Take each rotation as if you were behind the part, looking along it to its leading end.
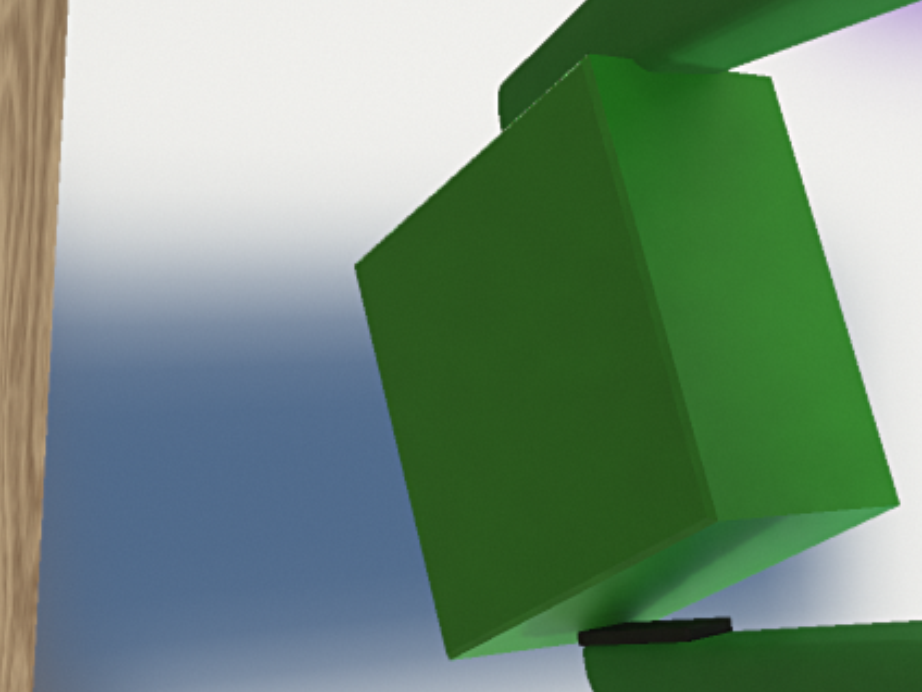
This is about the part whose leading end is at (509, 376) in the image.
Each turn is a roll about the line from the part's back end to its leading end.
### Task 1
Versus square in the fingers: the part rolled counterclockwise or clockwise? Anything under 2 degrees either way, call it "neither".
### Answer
Clockwise
